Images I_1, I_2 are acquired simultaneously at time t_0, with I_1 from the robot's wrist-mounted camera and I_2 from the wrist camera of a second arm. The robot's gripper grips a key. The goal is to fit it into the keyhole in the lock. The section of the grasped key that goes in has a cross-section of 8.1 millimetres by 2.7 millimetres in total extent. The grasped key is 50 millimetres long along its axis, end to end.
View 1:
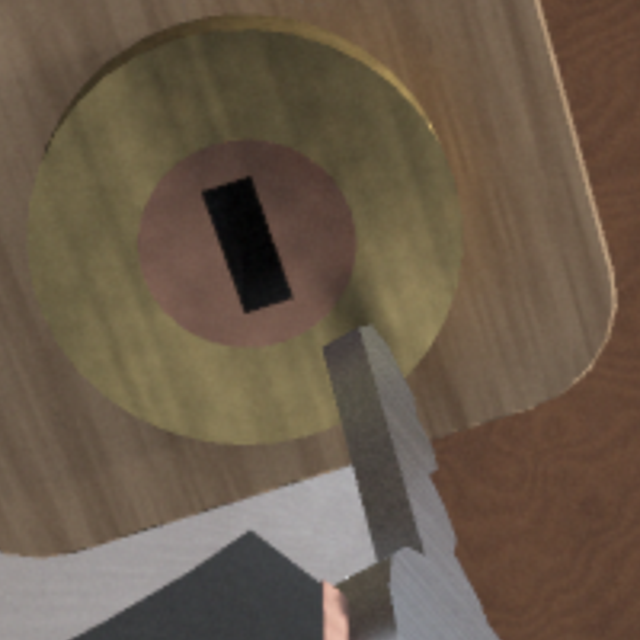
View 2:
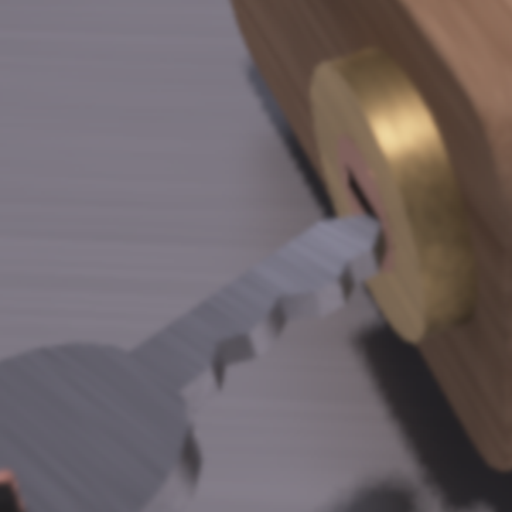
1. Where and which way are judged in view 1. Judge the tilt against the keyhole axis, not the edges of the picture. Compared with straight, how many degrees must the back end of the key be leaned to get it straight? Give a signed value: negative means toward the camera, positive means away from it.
-19°
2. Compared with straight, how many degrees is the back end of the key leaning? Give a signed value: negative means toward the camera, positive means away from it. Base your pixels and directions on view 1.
+19°
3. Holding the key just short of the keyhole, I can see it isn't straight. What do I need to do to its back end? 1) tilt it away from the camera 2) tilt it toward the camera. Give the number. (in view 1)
2
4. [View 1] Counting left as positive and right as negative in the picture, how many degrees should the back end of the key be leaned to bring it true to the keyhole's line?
4°
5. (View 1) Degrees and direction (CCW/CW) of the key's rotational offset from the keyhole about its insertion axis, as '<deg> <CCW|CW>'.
14 CCW
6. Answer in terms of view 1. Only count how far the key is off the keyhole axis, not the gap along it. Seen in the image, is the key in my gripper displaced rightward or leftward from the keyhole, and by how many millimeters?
Rightward, 7 mm
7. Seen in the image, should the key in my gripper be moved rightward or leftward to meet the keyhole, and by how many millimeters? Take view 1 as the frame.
Leftward, 7 mm
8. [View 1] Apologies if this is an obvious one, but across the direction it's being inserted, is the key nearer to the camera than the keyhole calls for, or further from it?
further
